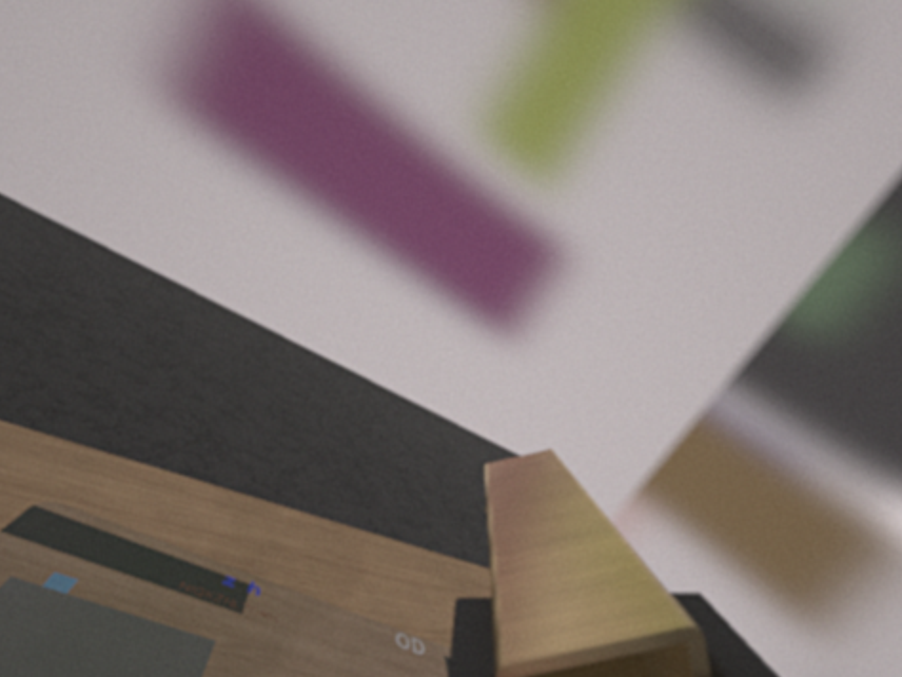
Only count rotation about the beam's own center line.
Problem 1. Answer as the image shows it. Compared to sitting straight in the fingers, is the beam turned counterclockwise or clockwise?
counterclockwise
